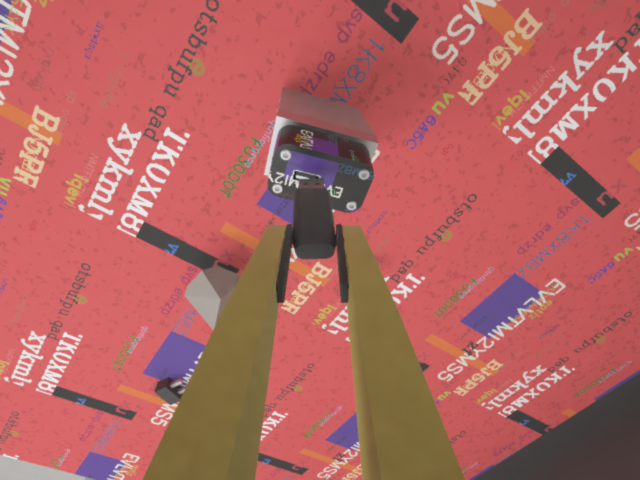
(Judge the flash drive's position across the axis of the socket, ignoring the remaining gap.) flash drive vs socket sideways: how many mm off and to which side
3 mm, right
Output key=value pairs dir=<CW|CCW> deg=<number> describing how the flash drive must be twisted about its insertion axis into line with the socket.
dir=CW deg=16
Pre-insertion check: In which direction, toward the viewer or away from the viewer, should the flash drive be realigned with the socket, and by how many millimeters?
Away from the viewer, 2 mm
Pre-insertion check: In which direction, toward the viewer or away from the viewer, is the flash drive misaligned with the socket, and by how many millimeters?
Toward the viewer, 2 mm
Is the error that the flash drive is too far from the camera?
No
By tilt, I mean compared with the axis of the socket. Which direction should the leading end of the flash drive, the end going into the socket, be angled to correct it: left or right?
right
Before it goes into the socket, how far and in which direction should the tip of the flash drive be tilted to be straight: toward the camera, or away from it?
2° toward the camera
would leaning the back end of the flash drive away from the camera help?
yes
